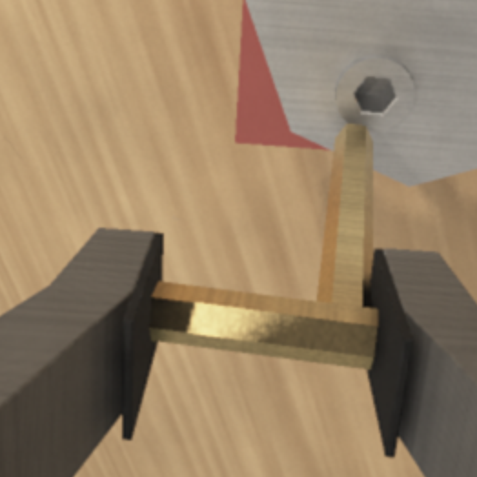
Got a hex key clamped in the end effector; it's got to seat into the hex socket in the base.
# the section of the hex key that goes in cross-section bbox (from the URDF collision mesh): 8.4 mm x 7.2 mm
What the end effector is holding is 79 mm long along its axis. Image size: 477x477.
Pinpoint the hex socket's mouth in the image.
(375, 96)
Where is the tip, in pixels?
(354, 139)
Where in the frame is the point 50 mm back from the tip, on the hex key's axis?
(348, 248)
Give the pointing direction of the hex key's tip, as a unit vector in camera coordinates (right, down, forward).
[0.11, -0.48, 0.87]
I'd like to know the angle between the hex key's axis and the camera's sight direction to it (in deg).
20.8°
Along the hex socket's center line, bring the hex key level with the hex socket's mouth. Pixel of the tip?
(353, 131)
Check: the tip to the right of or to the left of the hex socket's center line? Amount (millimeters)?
left, 6.0 mm
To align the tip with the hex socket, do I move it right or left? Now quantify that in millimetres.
right, 6.0 mm
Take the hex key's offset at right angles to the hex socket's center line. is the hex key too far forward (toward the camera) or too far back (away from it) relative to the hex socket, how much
too far back, 7.4 mm
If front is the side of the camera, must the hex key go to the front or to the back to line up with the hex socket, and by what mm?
To the front, 7.4 mm.
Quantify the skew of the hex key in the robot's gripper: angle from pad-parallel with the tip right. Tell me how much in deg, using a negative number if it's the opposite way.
5.8
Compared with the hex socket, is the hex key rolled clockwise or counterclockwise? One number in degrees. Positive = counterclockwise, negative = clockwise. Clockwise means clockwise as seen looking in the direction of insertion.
0.0
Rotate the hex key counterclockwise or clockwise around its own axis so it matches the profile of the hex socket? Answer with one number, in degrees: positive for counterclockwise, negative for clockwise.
0.0
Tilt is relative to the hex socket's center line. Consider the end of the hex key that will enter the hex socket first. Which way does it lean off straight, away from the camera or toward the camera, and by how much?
Away from the camera, 6.9°
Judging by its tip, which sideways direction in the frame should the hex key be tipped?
Left
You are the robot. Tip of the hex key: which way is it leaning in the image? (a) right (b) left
a
